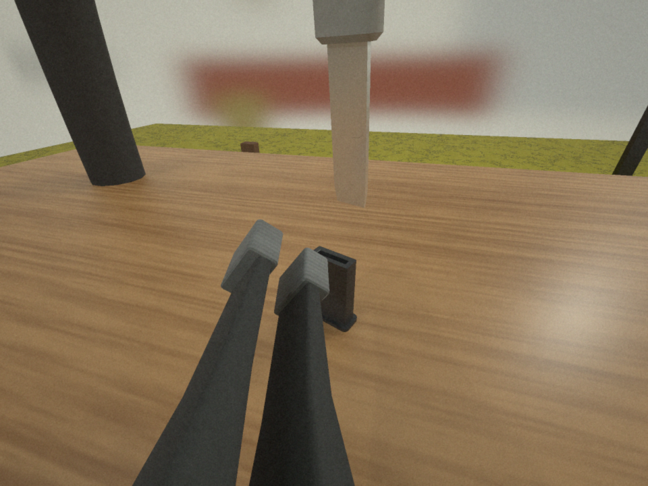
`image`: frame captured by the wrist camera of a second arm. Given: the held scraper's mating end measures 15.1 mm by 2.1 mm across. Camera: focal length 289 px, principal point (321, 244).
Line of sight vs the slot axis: 56 deg
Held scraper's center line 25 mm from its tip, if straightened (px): (353, 144)
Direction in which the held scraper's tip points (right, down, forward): [0.08, 0.80, 0.59]
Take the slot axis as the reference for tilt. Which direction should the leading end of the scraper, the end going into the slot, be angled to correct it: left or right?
left
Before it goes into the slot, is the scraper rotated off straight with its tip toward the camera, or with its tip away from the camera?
It's rotated with its tip away from the camera.
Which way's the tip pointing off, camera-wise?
Away from the camera.
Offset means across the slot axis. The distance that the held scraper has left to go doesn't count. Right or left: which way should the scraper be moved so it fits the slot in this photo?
left
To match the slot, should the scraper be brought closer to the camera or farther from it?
Closer
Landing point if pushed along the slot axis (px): (348, 250)
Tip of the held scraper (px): (350, 203)
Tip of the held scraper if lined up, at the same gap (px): (332, 208)
